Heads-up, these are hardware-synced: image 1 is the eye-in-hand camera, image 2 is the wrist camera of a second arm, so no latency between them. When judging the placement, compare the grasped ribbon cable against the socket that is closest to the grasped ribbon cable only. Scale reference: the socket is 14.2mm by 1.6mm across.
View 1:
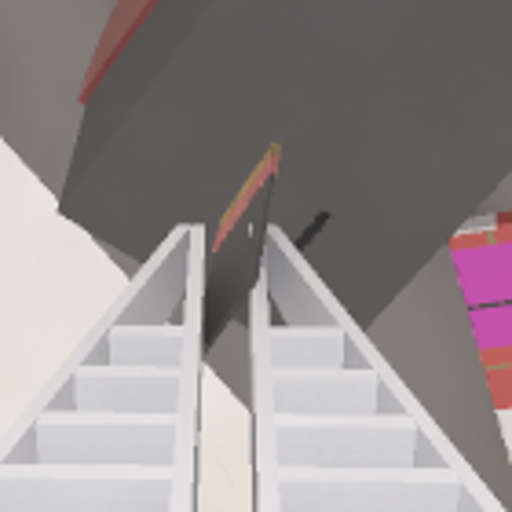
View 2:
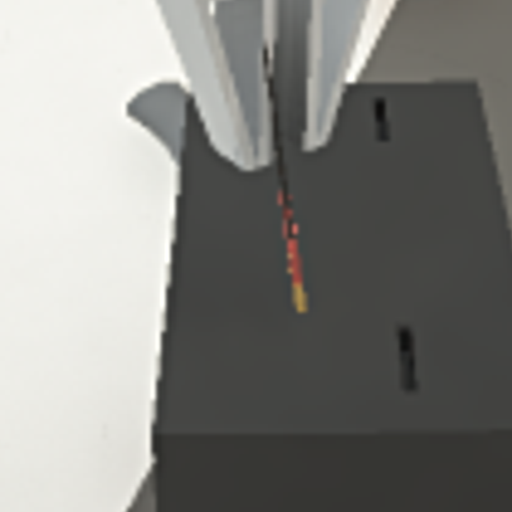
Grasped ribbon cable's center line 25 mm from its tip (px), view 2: [273, 110]
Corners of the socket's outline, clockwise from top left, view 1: [322, 211], [331, 217], [271, 286], [262, 281]
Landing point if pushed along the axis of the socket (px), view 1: [249, 160]
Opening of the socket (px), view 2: [407, 358]
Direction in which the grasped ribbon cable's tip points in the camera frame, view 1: [0.10, -0.40, 0.91]
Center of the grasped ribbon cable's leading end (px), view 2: [297, 282]

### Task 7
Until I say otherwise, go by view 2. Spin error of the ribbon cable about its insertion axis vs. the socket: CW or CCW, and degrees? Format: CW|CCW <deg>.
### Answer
CCW 4

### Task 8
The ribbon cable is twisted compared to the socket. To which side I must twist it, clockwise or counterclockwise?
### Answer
Clockwise
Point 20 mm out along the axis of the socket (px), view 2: [412, 222]
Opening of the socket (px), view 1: [296, 249]

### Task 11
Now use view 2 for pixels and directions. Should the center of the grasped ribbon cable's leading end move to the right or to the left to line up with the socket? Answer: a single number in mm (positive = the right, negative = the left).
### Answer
14

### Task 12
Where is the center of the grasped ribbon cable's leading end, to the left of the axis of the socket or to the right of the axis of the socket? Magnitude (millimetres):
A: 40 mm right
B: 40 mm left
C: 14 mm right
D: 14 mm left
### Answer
D
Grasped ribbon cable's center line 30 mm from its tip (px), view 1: [228, 290]
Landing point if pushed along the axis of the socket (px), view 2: [297, 325]

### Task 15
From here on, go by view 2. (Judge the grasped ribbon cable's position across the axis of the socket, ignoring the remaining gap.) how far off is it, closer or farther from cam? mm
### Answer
farther, 7 mm

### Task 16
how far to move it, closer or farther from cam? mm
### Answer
closer, 7 mm
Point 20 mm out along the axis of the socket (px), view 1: [303, 327]

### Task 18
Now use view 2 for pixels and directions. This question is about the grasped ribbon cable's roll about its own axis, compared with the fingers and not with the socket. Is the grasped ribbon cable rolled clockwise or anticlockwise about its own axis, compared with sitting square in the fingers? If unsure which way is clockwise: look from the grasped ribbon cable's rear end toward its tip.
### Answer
Clockwise
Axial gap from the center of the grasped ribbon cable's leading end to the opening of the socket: 7 mm
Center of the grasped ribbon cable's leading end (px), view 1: [250, 183]

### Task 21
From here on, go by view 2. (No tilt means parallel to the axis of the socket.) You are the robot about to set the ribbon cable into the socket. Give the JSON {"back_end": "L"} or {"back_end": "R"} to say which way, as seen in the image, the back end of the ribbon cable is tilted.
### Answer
{"back_end": "L"}

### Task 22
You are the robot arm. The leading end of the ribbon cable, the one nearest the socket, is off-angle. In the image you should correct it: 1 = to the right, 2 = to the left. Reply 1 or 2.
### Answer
2

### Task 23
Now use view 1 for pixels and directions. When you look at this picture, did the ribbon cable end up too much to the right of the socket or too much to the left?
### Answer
left

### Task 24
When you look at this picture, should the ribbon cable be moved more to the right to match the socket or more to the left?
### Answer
right
